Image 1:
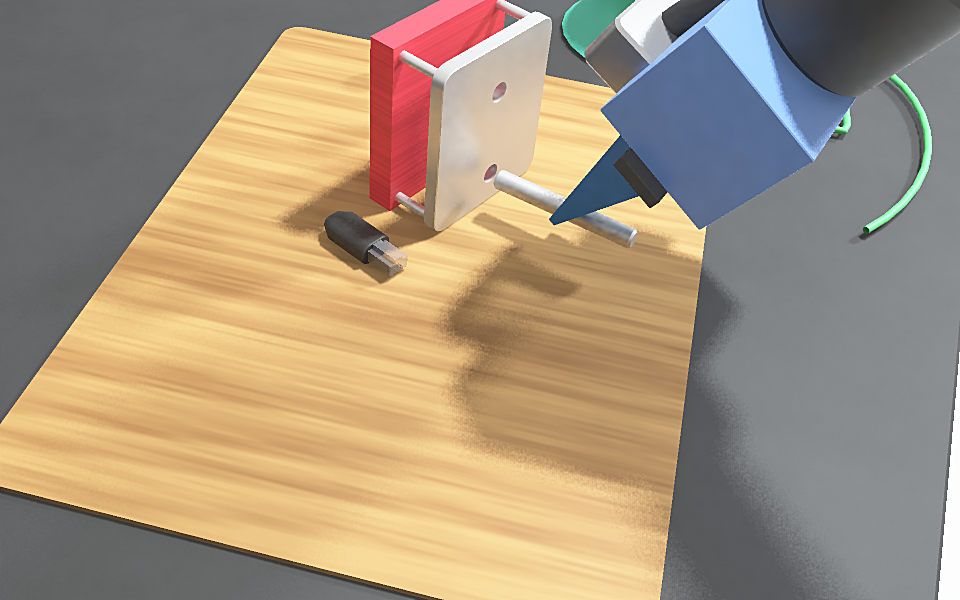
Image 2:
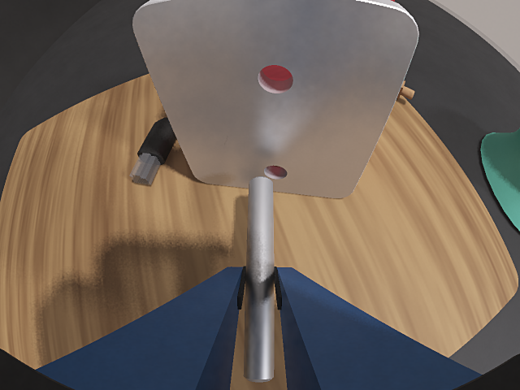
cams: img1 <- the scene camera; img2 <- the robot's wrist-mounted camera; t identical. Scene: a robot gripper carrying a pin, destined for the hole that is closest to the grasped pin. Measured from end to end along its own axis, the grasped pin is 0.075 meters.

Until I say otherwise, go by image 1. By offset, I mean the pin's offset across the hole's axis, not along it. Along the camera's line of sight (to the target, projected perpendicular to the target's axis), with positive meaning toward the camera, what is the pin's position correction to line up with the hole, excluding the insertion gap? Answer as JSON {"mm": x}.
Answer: {"mm": -7}

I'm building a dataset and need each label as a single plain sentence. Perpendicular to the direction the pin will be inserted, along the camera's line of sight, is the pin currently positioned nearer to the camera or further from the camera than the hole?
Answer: It is positioned nearer to the camera.

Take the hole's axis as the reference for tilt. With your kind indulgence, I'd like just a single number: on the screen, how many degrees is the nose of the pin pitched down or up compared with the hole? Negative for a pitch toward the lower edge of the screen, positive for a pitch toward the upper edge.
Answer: -6°

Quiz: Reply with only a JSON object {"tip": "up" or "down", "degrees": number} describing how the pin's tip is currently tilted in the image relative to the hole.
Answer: {"tip": "down", "degrees": 6}

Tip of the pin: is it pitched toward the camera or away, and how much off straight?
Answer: Toward, 6°

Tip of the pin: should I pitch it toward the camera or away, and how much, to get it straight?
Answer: Away, 6°

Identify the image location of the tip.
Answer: (497, 178)

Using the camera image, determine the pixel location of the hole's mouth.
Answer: (490, 173)

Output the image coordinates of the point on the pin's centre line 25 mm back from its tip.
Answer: (541, 198)

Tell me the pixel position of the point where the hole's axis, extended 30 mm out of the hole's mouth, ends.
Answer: (537, 200)

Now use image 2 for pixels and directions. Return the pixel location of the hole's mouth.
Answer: (275, 172)

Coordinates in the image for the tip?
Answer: (260, 181)

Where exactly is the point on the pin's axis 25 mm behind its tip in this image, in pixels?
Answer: (260, 239)

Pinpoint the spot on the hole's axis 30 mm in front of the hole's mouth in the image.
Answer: (265, 236)

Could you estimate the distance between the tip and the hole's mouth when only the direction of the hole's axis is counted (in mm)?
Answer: 8

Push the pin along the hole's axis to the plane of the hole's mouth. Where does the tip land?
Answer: (263, 165)

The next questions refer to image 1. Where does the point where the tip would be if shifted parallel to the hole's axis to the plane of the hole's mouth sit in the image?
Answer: (485, 171)

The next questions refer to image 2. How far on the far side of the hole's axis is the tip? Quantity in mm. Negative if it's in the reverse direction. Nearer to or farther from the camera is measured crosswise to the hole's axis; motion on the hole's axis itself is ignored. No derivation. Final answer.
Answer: -4

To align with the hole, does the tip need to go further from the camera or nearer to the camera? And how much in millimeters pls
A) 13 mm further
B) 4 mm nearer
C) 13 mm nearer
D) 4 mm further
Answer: D
